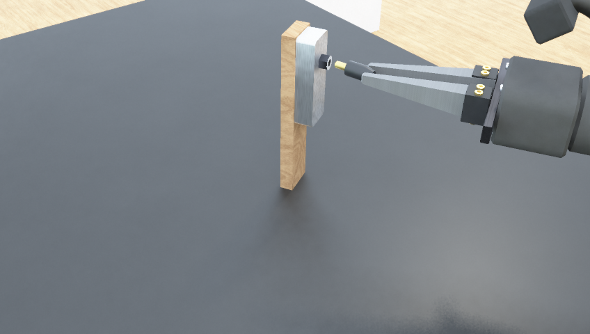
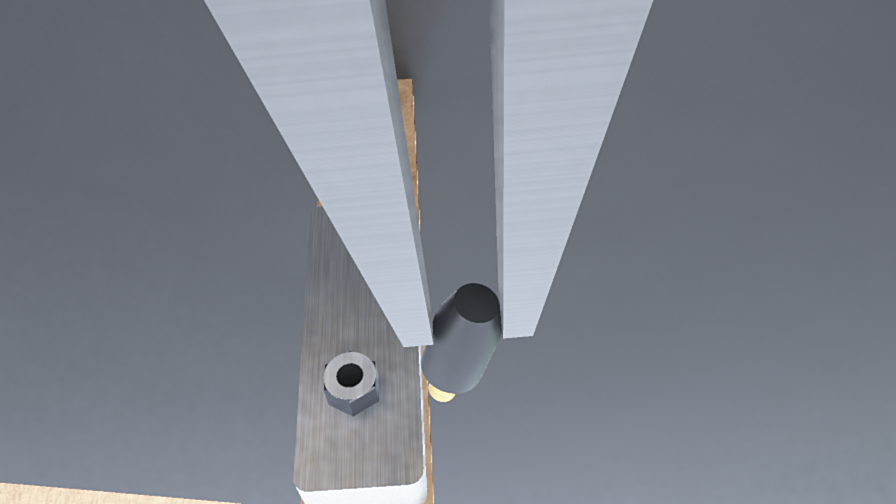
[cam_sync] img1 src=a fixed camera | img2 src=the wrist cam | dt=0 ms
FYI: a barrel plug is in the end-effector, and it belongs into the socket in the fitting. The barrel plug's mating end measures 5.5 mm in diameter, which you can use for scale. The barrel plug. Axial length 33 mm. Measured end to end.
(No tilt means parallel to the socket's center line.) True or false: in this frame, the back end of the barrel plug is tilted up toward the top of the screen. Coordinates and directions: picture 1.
False
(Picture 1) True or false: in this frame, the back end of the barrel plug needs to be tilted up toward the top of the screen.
True
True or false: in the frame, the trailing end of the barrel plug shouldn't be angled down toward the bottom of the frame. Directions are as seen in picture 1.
True
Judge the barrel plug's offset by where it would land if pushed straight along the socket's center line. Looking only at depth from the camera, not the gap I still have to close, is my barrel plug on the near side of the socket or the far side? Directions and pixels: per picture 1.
It's on the near side.
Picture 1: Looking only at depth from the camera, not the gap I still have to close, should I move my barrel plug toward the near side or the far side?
Toward the far side.
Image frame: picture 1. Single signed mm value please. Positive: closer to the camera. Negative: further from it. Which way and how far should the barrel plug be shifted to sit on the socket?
-22.7
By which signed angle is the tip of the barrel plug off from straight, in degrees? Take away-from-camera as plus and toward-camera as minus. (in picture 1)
+10°
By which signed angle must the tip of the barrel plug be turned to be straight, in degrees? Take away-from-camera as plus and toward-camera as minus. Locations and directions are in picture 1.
-10°
